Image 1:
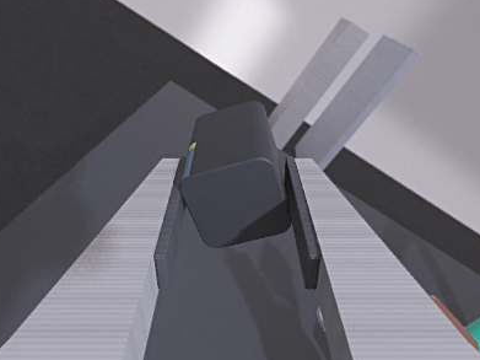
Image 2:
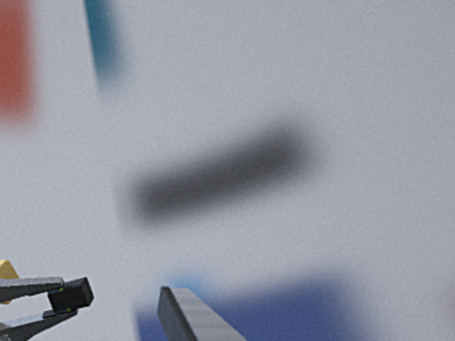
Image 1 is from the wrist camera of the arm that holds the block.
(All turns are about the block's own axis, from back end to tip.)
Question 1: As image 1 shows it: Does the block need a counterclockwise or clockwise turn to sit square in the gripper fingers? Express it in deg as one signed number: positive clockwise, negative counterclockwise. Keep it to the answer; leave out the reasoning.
17
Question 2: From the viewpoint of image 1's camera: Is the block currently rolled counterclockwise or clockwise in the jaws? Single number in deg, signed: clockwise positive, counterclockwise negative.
-17
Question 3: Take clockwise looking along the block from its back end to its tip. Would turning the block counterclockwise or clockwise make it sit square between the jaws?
clockwise
